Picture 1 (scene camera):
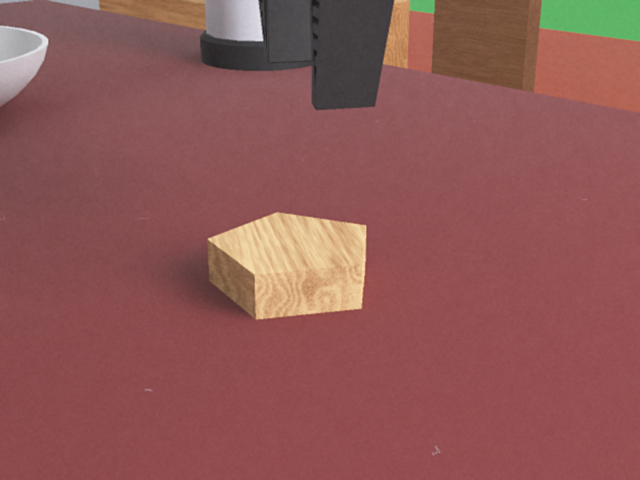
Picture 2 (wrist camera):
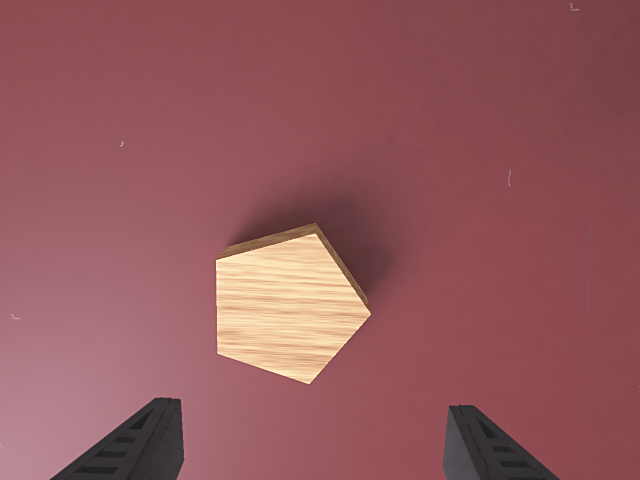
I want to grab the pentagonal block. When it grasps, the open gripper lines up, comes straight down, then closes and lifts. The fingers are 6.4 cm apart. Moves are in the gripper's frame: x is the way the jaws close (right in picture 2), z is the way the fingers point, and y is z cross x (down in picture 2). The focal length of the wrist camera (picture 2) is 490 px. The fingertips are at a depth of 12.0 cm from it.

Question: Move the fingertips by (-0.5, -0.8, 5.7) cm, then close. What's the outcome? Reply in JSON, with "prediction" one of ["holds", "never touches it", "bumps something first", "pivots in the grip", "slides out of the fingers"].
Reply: {"prediction": "holds"}

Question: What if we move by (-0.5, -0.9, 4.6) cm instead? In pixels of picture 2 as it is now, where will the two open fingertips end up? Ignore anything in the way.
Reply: (203, 316) and (397, 321)
